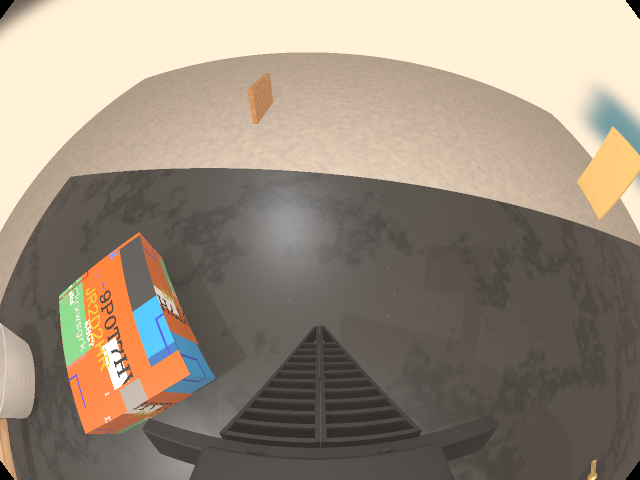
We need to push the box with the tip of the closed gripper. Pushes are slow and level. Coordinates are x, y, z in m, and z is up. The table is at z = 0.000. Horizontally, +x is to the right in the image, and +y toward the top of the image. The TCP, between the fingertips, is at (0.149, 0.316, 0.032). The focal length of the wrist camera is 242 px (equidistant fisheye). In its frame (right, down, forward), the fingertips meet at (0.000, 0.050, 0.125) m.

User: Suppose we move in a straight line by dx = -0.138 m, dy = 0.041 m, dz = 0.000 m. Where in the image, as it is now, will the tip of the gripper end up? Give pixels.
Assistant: (138, 261)

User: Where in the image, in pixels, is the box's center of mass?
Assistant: (119, 336)

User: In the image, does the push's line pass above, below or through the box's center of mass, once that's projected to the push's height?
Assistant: Above it

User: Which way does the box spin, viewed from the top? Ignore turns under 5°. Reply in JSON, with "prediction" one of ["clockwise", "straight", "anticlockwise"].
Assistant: {"prediction": "anticlockwise"}
